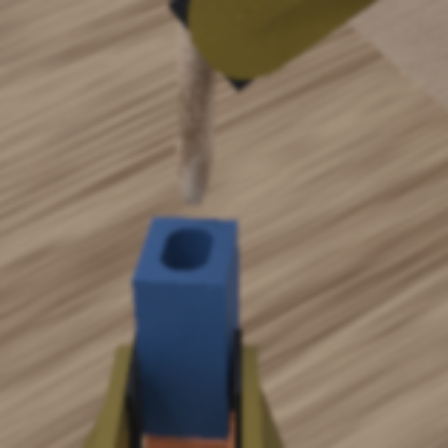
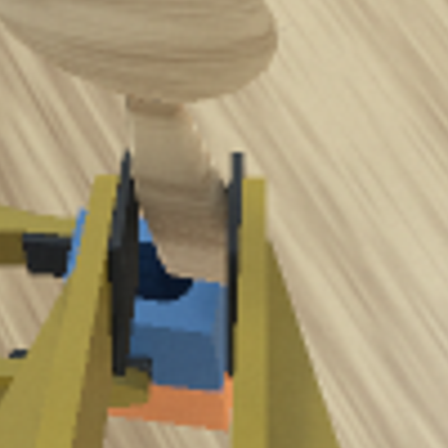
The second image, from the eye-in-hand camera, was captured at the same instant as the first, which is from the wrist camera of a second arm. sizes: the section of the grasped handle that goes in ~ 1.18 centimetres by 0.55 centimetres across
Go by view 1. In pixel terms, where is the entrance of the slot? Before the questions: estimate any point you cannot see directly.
(187, 248)
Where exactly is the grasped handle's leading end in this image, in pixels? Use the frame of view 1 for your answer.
(194, 196)
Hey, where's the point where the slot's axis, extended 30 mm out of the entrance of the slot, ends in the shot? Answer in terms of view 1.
(179, 92)
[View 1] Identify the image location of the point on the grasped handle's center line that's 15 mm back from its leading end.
(196, 122)
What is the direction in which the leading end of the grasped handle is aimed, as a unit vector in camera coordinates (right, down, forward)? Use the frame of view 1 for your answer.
[-0.05, 0.78, 0.63]
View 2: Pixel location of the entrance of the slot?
(144, 270)
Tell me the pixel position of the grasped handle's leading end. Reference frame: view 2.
(204, 268)
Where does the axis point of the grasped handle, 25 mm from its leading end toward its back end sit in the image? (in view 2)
(189, 219)
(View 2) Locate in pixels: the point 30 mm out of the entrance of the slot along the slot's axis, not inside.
(125, 199)
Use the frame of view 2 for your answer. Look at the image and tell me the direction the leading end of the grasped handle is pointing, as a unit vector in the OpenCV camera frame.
[0.04, 0.31, 0.95]
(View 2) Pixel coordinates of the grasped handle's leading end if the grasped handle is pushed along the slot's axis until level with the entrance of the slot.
(206, 280)
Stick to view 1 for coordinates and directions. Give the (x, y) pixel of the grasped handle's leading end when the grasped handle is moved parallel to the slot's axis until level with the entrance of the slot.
(196, 223)
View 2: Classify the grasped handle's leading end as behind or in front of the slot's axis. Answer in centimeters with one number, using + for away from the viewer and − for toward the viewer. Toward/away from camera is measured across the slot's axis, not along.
-0.36
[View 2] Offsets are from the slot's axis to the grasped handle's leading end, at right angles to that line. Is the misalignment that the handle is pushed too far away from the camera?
No
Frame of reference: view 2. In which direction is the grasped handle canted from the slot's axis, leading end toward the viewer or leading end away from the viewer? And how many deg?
away, 3°
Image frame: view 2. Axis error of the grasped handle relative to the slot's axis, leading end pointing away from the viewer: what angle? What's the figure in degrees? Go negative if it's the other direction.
3
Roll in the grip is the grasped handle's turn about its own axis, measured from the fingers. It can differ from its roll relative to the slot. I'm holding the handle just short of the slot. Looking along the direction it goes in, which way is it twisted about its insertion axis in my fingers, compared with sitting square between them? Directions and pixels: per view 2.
Clockwise
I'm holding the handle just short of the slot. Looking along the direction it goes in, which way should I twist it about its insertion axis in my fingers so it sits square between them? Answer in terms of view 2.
Counterclockwise
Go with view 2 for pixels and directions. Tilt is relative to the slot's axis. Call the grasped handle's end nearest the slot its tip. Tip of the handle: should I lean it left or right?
Left.
